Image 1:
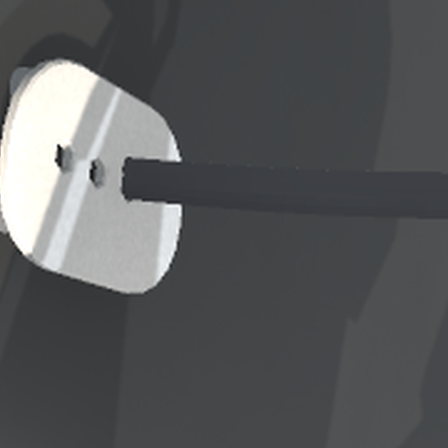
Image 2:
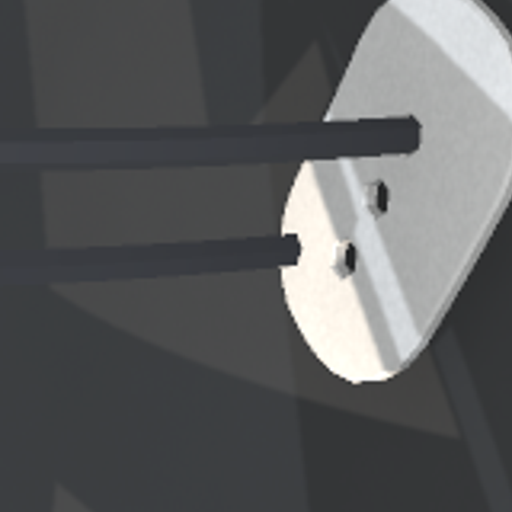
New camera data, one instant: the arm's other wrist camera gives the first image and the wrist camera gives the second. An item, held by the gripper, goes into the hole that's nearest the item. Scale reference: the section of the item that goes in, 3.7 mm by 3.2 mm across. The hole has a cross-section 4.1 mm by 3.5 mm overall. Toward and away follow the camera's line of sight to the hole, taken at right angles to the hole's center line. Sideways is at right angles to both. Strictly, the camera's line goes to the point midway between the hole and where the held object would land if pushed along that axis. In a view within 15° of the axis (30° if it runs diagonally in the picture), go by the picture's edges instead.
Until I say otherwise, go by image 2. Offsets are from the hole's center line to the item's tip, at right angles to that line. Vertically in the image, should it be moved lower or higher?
Lower
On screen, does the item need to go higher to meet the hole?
No
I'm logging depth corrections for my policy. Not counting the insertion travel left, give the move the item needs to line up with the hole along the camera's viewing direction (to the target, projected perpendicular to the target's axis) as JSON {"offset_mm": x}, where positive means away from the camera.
{"offset_mm": 1.9}
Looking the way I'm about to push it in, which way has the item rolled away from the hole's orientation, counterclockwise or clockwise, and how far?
Clockwise, 17°.
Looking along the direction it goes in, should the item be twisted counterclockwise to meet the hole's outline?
Yes.
